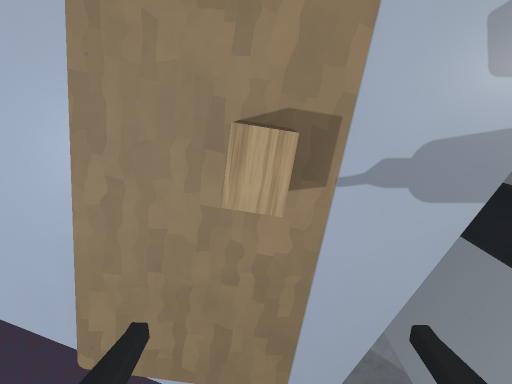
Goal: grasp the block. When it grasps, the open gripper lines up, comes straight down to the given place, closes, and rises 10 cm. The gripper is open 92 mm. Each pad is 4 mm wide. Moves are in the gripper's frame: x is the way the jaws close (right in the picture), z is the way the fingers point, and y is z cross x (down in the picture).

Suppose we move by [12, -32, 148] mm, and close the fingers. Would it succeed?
Yes

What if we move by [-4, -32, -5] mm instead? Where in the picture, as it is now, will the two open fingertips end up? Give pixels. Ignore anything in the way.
[120, 255] and [421, 256]

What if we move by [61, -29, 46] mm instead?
[304, 210] and [497, 210]

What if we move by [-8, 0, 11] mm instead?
[140, 308] and [374, 310]

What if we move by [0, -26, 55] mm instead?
[185, 209] and [361, 209]

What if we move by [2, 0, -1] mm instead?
[153, 331] and [415, 334]

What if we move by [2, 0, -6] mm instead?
[147, 344] and [424, 347]

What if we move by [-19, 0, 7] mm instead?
[107, 315] and [348, 317]
